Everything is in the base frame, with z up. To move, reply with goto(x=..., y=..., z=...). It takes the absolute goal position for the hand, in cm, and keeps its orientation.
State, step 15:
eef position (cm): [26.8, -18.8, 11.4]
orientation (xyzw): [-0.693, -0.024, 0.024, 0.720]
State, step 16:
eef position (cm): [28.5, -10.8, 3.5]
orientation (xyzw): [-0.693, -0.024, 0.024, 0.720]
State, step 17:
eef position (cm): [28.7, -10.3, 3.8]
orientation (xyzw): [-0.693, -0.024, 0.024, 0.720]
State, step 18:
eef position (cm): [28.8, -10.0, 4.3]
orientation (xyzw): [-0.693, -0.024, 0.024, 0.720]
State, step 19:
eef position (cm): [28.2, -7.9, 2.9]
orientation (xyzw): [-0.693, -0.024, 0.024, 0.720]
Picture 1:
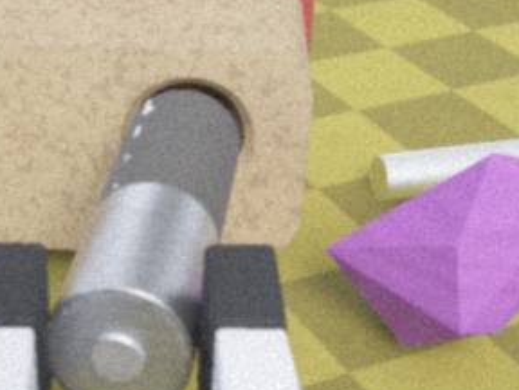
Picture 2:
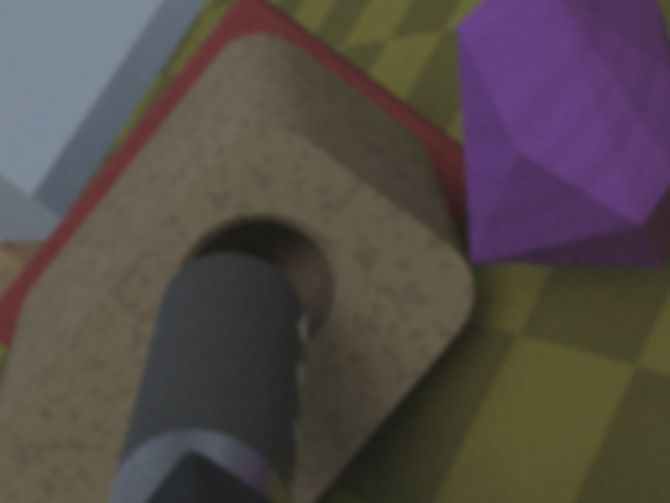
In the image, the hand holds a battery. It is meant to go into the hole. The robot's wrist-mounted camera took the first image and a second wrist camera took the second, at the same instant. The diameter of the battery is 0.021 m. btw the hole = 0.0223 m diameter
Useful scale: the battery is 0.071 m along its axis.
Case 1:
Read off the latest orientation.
[-0.693, -0.024, 0.024, 0.720]
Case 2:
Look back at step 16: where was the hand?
[28.5, -10.8, 3.5]
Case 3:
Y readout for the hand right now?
-7.9
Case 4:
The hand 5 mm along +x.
goto(x=28.7, y=-7.9, z=2.9)
